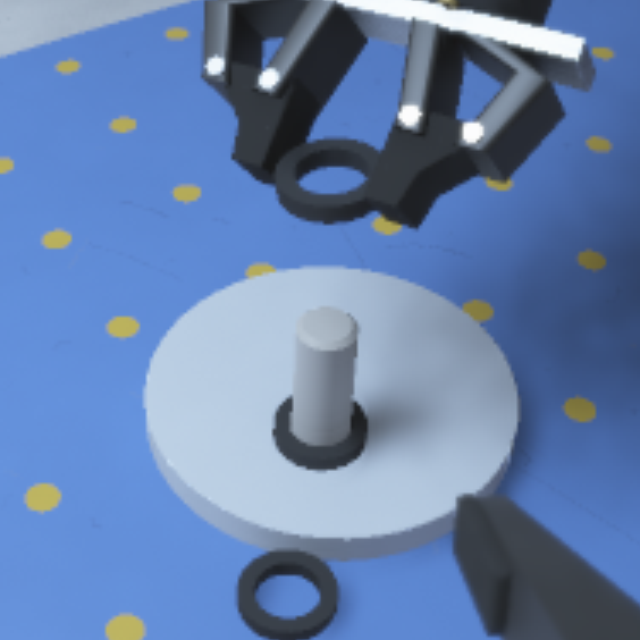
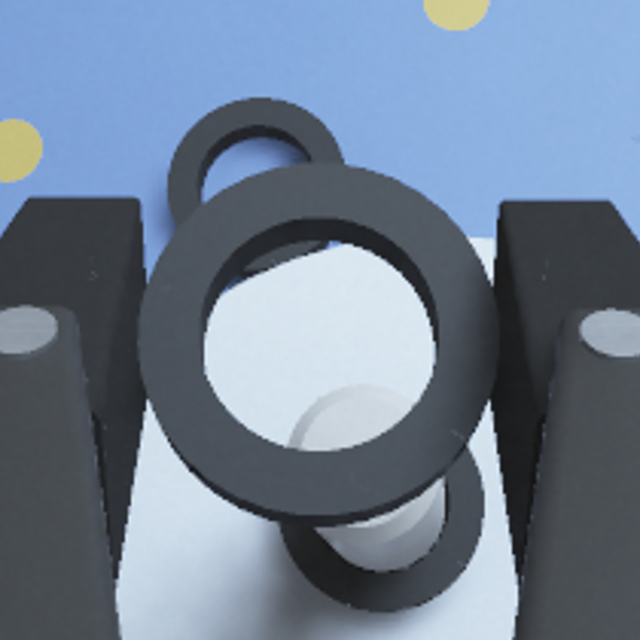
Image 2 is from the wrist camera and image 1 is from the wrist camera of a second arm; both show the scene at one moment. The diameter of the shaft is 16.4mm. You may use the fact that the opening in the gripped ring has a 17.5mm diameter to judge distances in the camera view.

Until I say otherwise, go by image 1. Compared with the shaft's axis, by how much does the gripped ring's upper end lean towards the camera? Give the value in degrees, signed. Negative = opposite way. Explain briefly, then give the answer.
If it were straight, the gripped ring would be seen about 53° from end-on
It's seen about 53° from end-on
Its upper end leans 53 - 53 = 0°
Answer: 0
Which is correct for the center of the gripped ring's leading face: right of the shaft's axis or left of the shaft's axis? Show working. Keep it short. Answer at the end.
Bottom at [333, 189], shaft at [327, 323]
Gap along the axis ≈ 44.8 mm
Pushed straight on, it lands at [324, 329]
Its miss has a component of 2.4 px left
Scale that way ≈ 3.9 px/mm
Offset = 2.4 / 3.9 = 0.6 mm
Answer: left
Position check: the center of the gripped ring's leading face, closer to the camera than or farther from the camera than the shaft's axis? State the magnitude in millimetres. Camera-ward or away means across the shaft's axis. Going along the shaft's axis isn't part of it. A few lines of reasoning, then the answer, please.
Bottom at [333, 189], shaft at [327, 323]
Gap along the axis ≈ 44.8 mm
Pushed straight on, it lands at [324, 329]
Its miss has a component of 6.0 px closer to the camera
Scale that way ≈ 2.66 px/mm
Offset = 6.0 / 2.66 = 2.3 mm
Answer: closer, 2.3 mm
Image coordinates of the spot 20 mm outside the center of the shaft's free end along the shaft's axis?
[331, 264]
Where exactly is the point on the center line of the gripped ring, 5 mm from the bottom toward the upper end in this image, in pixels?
[331, 172]
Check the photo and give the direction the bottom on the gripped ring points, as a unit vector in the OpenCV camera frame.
[0.13, 0.72, 0.69]
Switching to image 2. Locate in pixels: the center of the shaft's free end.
[362, 460]
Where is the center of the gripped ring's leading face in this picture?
[319, 349]
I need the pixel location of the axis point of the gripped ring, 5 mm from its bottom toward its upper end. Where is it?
[319, 331]
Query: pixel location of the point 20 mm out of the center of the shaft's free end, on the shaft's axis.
[348, 430]
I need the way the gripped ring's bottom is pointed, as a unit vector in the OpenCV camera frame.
[-0.01, 0.43, 0.90]
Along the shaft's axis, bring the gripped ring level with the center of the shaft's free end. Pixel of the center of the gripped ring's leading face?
[357, 438]
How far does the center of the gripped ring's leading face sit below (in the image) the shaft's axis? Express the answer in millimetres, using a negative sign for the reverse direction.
-2.3
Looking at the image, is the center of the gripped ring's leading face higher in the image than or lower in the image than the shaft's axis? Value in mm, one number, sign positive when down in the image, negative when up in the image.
-2.3
